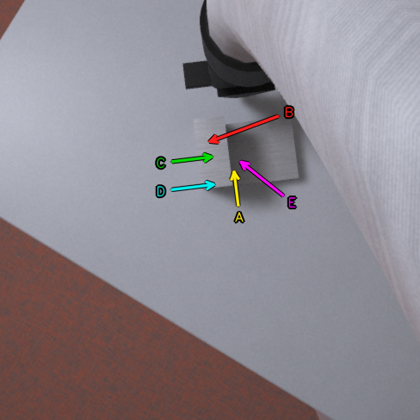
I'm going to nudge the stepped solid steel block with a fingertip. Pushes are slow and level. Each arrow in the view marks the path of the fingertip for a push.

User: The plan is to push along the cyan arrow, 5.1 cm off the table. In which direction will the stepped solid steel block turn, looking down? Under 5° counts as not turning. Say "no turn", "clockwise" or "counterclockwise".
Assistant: counterclockwise
